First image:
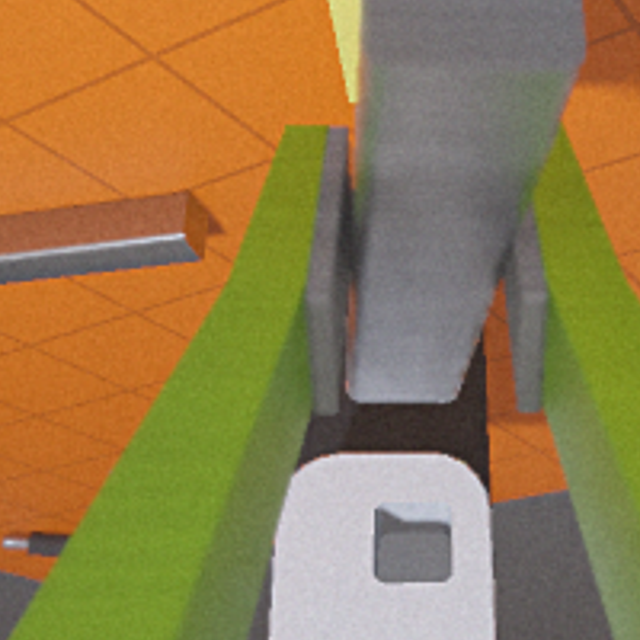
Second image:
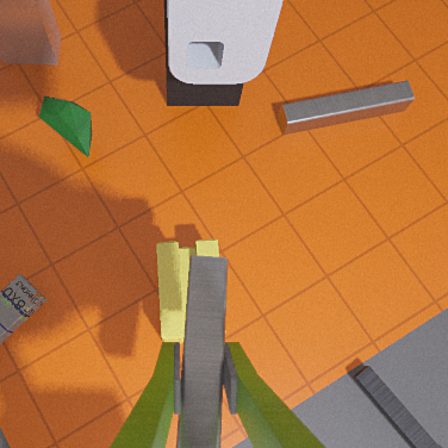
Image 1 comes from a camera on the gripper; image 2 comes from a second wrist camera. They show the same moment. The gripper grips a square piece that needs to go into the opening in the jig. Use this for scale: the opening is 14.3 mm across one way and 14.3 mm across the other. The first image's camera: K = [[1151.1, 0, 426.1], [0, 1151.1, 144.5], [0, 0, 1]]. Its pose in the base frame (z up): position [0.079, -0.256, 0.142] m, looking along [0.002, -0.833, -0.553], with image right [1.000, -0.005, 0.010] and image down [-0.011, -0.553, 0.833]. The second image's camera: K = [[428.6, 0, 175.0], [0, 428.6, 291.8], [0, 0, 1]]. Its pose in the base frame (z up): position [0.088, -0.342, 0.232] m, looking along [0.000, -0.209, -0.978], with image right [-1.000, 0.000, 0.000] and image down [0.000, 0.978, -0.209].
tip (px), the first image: [402, 346]
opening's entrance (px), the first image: [413, 541]
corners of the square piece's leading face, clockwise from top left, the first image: [348, 293], [457, 295], [459, 402], [345, 401]
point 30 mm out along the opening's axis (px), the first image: [410, 491]
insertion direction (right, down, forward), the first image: [0.00, 0.55, 0.83]
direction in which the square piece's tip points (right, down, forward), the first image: [-0.07, 0.45, 0.89]
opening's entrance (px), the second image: [204, 55]
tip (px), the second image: [207, 263]
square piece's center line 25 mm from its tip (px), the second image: [204, 332]
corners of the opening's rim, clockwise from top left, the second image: [187, 41], [224, 41], [220, 69], [186, 69]
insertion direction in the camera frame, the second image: [0.00, -0.98, 0.21]
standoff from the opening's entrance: 84.5 mm
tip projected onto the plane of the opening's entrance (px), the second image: [204, 57]
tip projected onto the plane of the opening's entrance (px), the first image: [413, 537]

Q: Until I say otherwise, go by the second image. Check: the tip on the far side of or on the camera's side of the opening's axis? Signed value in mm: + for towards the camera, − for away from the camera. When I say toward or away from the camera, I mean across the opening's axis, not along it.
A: -0.7

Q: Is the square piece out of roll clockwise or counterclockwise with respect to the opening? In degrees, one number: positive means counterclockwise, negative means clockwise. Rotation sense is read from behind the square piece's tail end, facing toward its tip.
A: 0

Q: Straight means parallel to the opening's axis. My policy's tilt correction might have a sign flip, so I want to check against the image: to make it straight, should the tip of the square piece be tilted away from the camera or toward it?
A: The tip should be tilted toward the camera.

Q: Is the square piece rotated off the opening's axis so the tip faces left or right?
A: right
